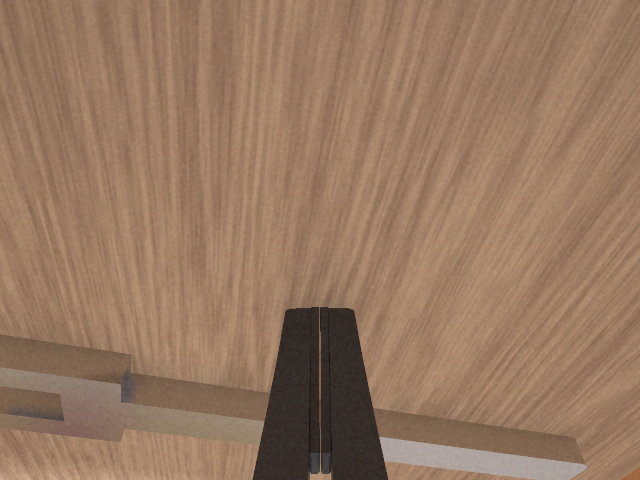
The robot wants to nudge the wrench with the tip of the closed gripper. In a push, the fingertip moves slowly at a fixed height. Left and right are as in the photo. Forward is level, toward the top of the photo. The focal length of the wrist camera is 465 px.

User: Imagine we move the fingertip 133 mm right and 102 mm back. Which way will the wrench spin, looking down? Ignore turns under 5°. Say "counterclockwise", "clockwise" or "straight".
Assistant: straight

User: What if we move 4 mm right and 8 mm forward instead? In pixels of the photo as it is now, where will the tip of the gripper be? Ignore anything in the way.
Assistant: (334, 297)

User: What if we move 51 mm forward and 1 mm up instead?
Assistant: (319, 160)
